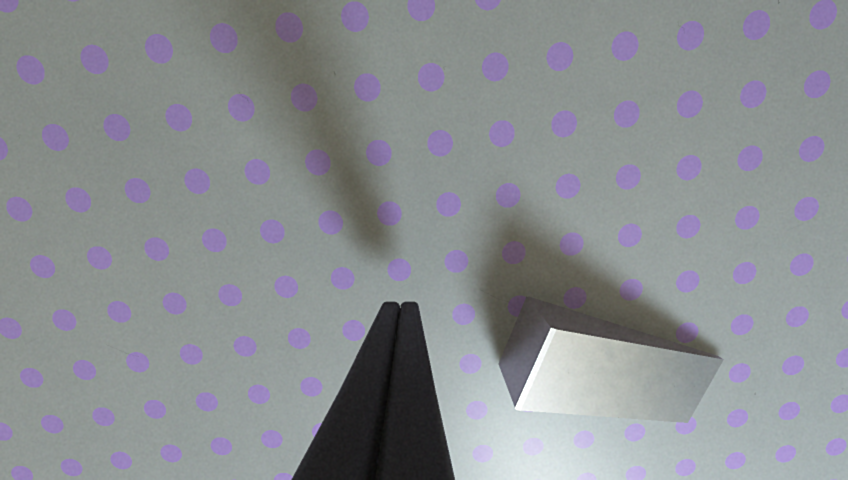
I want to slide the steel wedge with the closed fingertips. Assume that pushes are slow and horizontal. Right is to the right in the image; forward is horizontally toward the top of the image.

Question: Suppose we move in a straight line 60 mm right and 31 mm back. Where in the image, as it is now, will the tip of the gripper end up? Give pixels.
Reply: [548, 385]

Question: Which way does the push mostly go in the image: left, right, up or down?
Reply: right

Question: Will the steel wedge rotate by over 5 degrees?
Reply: Yes
